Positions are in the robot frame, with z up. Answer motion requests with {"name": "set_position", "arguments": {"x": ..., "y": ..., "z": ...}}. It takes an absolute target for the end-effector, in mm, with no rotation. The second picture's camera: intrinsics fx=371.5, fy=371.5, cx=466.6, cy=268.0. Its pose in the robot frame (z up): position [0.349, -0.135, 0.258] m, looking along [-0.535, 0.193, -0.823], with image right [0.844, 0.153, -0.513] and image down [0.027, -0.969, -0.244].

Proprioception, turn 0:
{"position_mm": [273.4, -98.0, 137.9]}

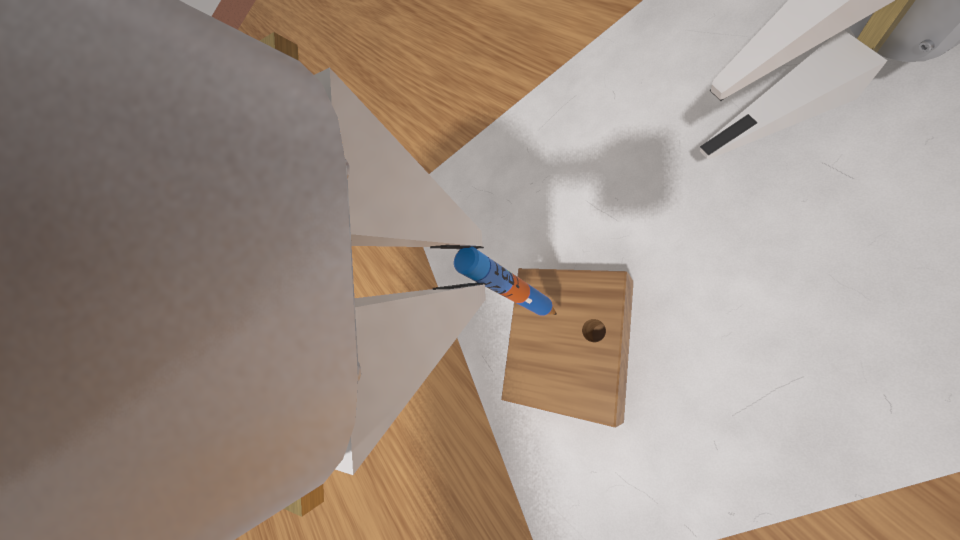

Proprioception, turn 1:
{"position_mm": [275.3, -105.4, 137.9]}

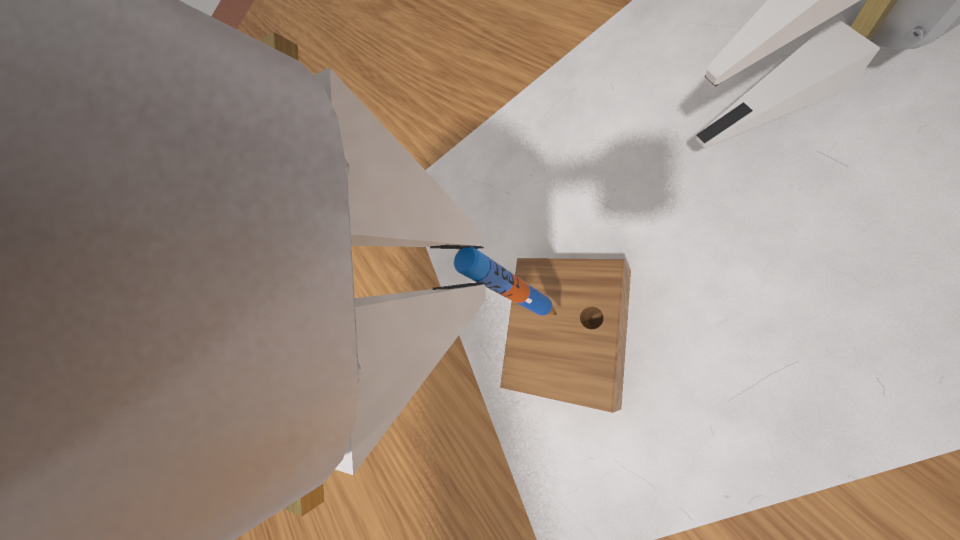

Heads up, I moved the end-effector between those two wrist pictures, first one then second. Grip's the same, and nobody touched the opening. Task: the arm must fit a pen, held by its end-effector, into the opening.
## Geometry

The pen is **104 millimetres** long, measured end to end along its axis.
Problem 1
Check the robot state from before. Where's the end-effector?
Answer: [275.3, -105.4, 137.9]

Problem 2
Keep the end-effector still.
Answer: {"name": "set_position", "arguments": {"x": 275.3, "y": -105.4, "z": 137.9}}

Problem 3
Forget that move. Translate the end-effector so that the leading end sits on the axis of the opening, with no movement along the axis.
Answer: {"name": "set_position", "arguments": {"x": 291.2, "y": -103.7, "z": 137.9}}
